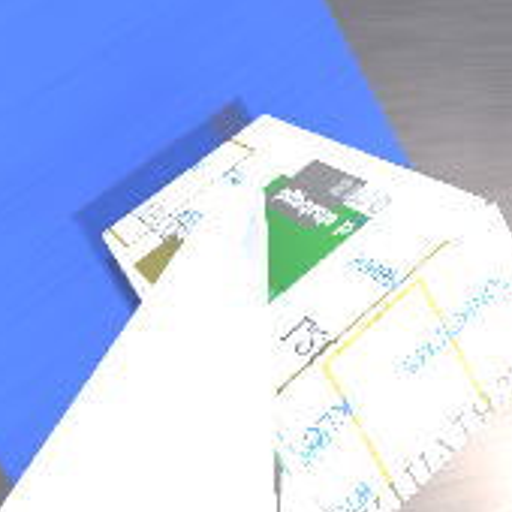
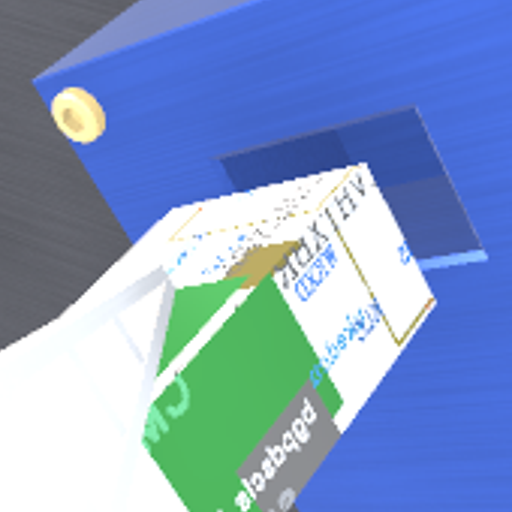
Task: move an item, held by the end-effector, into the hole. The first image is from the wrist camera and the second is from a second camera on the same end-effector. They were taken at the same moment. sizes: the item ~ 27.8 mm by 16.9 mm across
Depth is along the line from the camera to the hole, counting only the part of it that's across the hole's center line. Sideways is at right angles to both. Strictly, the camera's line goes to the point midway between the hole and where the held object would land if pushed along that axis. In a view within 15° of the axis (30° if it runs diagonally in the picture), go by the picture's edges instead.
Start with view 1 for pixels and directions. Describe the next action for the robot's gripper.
It's lined up and straight, so slide it straight in.
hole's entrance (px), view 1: (188, 204)
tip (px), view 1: (214, 220)
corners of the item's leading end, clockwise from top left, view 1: (101, 234), (264, 114), (316, 208), (161, 333)
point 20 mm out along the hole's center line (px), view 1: (243, 242)
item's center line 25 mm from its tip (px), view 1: (295, 276)
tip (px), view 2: (299, 254)
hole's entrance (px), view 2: (342, 206)
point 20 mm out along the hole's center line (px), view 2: (251, 310)
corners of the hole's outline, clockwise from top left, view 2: (215, 162), (411, 111), (479, 254), (285, 286)
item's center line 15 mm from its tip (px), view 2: (226, 337)
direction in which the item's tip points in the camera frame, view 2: [0.46, -0.62, 0.64]
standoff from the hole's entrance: 9.6 mm
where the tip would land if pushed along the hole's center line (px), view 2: (340, 206)
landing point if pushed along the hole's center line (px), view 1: (189, 203)
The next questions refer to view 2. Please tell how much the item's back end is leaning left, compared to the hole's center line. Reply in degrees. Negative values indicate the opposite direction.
0
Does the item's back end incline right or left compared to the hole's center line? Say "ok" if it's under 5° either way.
ok
